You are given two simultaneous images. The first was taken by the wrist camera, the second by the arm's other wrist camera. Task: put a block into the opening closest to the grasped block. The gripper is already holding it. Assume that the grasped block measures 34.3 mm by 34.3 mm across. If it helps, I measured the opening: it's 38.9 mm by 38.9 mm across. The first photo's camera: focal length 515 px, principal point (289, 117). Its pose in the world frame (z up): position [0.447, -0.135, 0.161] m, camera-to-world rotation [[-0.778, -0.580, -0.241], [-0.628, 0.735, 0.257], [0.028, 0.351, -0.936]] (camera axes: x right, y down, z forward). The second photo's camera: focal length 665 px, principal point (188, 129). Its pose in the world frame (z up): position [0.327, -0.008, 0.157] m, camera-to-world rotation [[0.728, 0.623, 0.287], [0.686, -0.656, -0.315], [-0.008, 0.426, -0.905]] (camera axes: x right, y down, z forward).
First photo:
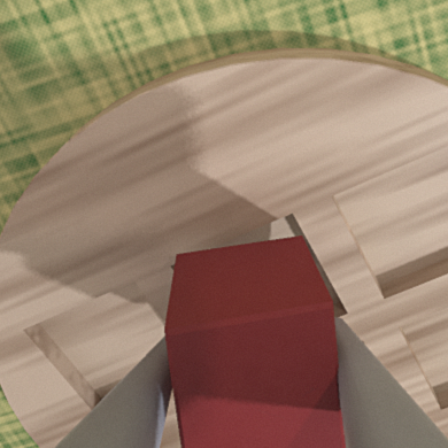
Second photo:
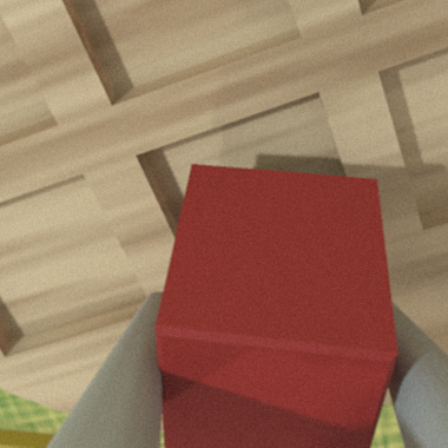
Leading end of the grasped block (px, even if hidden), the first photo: (246, 301)
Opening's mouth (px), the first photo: (261, 290)
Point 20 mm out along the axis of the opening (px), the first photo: (259, 342)
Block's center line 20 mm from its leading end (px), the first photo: (252, 341)
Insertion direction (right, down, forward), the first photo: [-0.03, -0.35, 0.94]
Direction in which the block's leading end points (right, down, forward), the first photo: [-0.15, -0.14, 0.98]
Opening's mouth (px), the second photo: (256, 202)
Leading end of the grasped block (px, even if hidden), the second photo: (277, 232)
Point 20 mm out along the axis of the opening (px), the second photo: (265, 259)
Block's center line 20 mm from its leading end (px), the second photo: (272, 312)
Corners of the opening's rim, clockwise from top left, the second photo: (135, 155), (318, 91), (369, 246), (202, 297)
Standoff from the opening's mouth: 0.7 cm
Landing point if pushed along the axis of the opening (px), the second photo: (273, 213)
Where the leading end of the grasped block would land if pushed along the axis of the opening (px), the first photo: (248, 284)
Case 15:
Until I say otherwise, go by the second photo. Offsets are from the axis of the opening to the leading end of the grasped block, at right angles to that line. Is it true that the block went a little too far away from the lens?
Yes
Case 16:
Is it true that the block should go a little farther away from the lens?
No
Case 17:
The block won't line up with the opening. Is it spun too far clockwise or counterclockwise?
It's spun 21° too far clockwise.
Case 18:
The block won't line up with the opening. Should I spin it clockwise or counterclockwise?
Spin it 21° counterclockwise.
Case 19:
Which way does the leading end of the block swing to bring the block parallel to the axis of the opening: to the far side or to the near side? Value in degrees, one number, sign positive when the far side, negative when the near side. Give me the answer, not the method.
10
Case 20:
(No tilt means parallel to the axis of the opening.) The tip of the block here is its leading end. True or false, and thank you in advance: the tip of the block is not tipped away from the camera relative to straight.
True
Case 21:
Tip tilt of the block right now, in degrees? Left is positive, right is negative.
-10°
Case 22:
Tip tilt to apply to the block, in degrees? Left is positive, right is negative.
+10°
